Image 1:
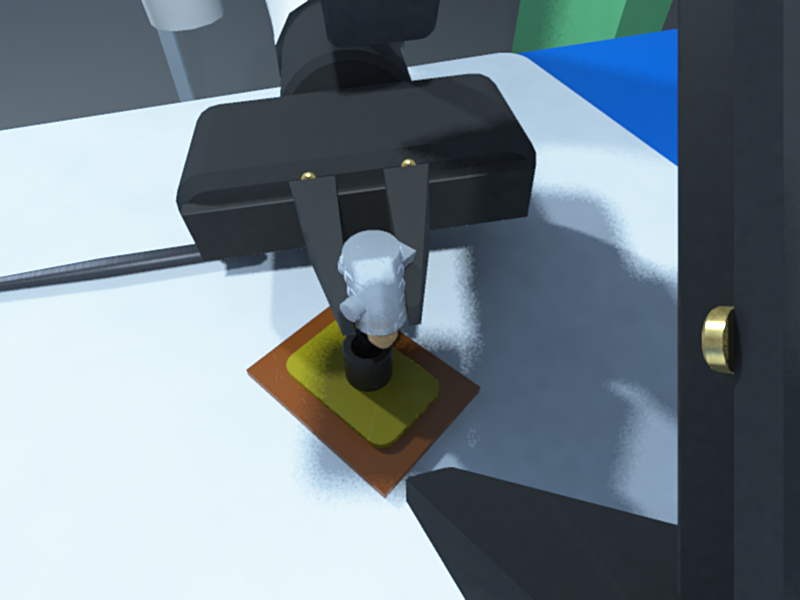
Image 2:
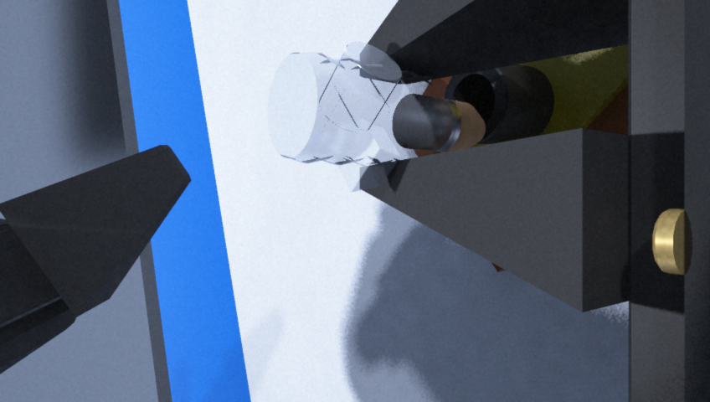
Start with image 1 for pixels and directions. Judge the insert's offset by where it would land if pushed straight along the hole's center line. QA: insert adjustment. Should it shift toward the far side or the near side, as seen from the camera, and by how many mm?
Near side, 0.9 mm
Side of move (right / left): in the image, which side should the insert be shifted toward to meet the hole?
Left
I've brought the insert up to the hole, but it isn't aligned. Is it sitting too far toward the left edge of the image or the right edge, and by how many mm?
The right edge, 5.3 mm
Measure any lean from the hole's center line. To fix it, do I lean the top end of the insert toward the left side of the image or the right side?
Right side
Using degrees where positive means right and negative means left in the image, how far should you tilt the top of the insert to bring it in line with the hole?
4°
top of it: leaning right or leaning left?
left
